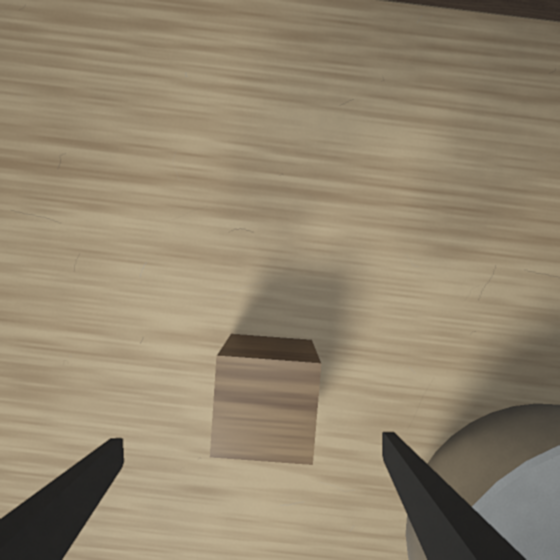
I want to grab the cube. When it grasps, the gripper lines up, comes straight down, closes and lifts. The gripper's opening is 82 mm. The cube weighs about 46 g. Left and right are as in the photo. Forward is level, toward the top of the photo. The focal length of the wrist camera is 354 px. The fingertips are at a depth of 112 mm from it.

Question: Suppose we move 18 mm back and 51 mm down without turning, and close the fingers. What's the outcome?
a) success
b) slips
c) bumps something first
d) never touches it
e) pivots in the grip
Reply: a

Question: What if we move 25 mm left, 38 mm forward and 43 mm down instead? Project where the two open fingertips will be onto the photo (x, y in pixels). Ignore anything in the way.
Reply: [107, 311] and [296, 307]

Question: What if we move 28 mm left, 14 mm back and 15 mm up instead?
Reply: [1, 527] and [297, 521]
